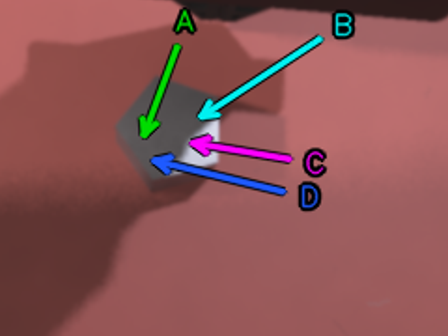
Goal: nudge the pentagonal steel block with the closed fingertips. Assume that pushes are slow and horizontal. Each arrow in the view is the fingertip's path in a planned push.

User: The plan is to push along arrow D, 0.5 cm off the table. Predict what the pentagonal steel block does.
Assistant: It slides, and turns clockwise by about 65° (seen from above).
